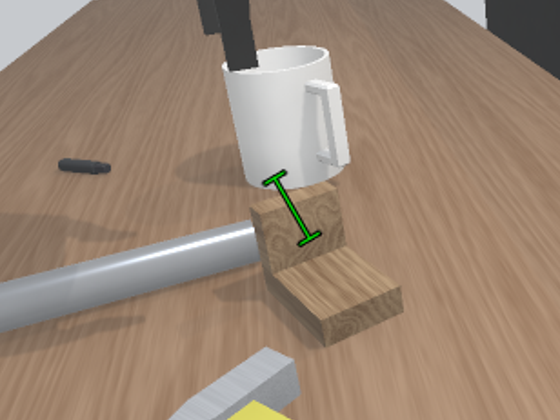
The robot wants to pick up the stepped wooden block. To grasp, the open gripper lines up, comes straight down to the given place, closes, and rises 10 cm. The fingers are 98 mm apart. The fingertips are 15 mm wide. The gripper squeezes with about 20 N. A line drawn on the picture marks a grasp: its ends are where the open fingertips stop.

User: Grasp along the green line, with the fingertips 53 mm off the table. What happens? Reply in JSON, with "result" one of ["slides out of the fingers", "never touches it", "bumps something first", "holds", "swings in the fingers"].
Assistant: {"result": "holds"}
